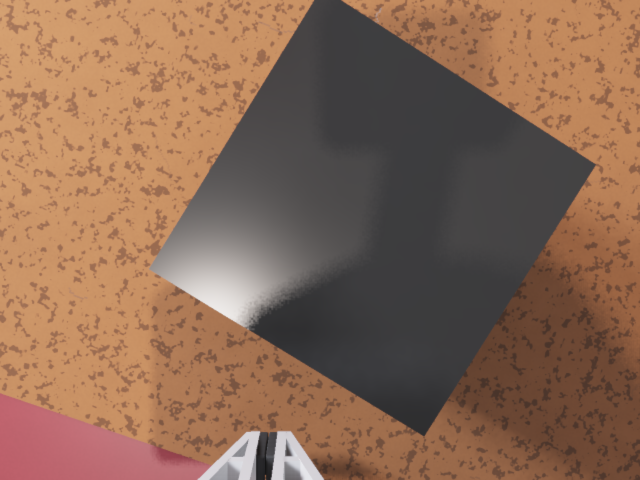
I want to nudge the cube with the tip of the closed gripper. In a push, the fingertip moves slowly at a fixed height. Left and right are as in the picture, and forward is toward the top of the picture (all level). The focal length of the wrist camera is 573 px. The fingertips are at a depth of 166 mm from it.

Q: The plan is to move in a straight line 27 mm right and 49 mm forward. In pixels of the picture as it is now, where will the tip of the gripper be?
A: (361, 273)

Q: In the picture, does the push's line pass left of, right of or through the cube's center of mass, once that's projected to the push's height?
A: Right of it

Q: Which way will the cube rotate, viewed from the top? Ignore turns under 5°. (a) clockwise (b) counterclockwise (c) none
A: b

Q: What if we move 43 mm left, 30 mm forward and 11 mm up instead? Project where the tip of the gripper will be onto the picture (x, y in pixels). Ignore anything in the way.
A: (102, 349)

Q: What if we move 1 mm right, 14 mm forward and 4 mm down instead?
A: (273, 389)

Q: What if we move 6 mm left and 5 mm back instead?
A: (248, 459)
